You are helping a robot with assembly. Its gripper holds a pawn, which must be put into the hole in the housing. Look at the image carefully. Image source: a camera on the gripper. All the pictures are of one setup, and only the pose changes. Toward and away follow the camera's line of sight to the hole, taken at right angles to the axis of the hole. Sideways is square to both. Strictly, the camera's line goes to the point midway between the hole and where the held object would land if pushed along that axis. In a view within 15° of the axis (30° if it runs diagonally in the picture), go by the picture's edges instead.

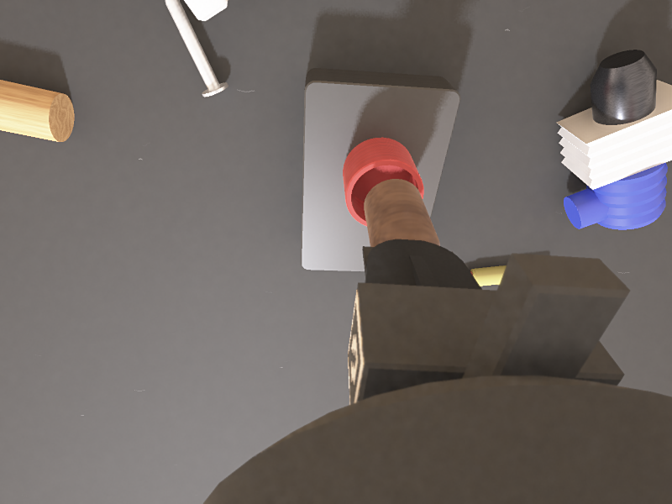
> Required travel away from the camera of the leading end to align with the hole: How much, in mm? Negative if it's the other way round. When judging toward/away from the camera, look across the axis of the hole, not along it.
-0.8

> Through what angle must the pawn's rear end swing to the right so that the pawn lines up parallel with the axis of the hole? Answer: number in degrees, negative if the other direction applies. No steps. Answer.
0.3

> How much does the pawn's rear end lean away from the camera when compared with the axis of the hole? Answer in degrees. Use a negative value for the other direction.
0.1

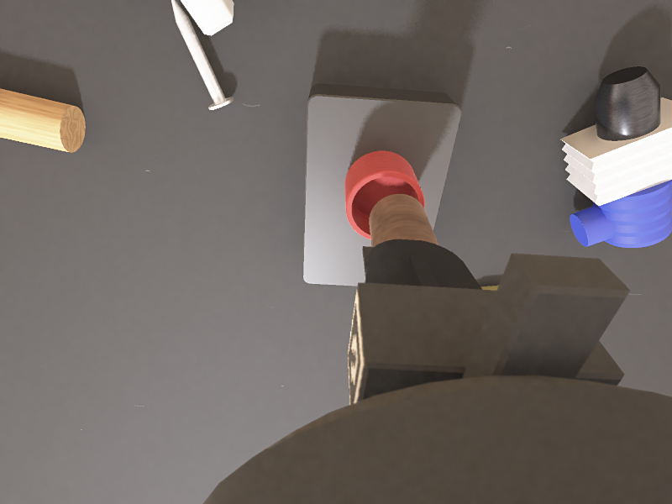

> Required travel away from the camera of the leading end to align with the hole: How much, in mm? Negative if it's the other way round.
-4.2

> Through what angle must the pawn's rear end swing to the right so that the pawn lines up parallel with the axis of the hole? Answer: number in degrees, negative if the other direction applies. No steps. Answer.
0.6

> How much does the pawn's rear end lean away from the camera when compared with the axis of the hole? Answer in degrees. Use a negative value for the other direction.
-4.1

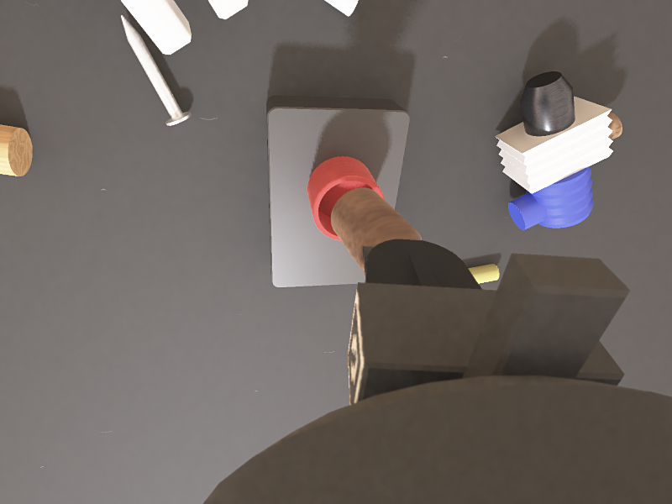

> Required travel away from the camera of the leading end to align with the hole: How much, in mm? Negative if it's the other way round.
4.8

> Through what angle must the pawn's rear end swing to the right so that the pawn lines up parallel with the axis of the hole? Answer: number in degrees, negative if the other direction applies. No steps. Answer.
-9.7

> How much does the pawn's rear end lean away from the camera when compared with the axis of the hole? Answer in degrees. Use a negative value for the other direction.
3.9

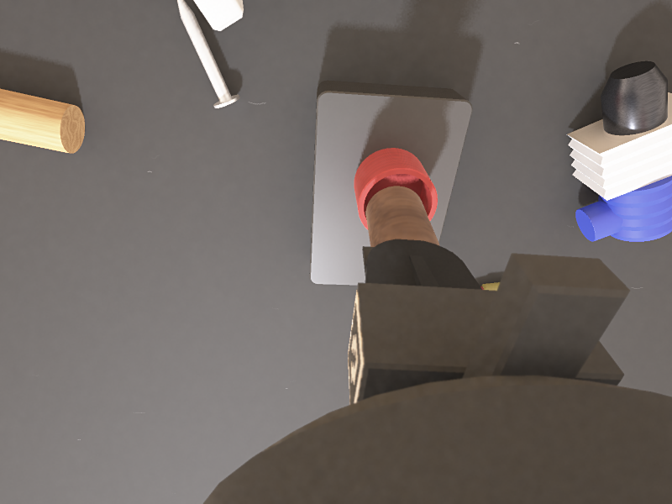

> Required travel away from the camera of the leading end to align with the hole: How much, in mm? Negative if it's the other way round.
-0.9

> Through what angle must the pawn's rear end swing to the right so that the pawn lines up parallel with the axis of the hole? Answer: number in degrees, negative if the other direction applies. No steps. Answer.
1.5

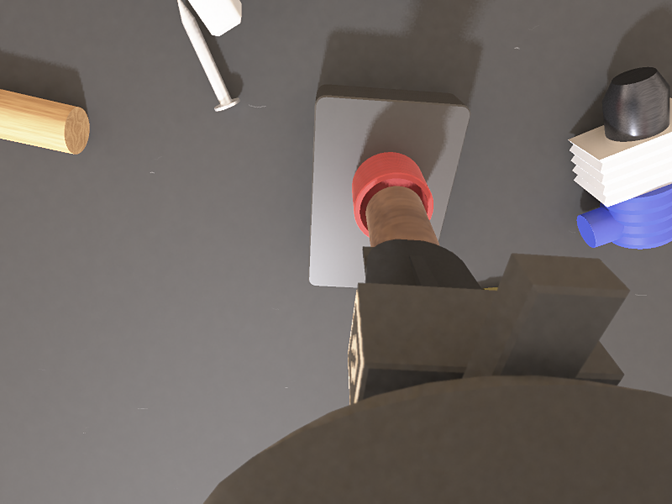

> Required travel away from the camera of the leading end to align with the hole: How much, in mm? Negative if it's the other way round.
0.0

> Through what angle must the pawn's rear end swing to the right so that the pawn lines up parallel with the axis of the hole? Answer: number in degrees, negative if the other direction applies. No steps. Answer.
0.0

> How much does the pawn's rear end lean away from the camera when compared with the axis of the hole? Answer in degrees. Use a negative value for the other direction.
0.0

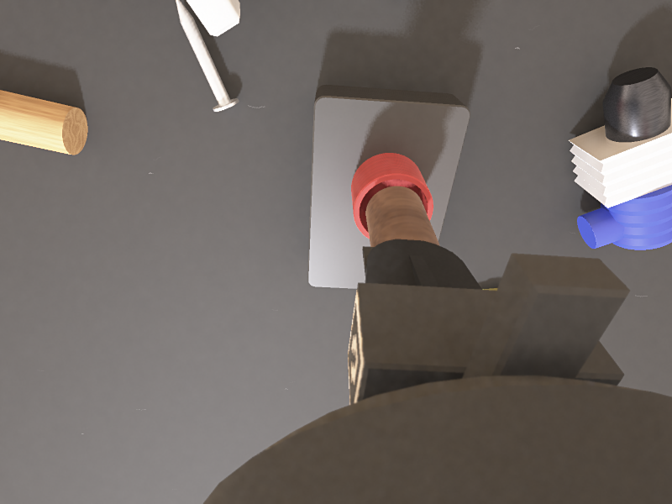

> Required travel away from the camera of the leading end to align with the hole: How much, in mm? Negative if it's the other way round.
-0.1

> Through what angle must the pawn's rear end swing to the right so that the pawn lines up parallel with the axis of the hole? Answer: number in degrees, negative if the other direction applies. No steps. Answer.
0.0

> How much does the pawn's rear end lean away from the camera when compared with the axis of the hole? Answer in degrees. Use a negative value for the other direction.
0.0

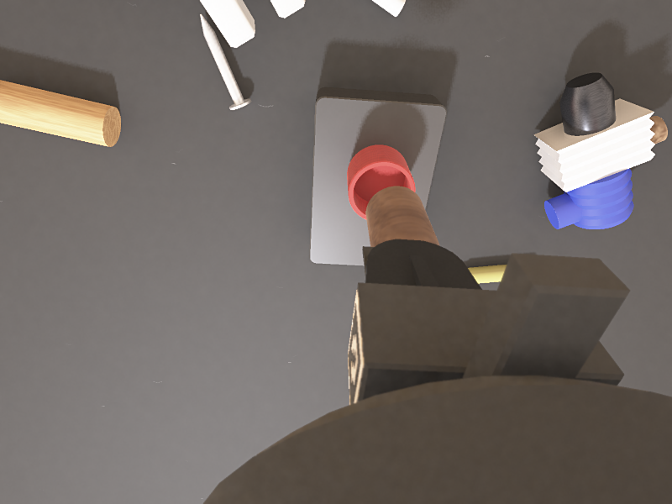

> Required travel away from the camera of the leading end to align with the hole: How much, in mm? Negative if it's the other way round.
5.7

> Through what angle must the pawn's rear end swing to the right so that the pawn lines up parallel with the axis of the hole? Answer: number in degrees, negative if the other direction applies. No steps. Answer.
0.0

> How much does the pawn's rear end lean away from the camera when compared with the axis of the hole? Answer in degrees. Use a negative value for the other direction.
0.2

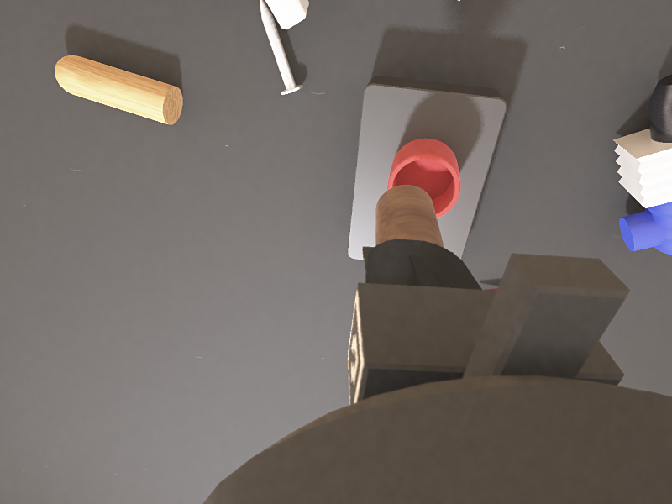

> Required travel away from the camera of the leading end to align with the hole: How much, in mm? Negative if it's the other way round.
0.8

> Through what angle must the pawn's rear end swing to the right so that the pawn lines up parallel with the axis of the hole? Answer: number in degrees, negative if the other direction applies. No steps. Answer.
-6.8

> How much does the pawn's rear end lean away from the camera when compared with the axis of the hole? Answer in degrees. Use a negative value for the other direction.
2.0
